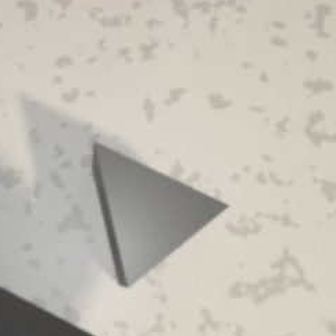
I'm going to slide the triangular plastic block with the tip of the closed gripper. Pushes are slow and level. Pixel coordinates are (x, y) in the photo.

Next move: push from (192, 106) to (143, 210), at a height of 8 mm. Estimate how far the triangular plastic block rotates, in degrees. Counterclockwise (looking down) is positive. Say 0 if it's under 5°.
0
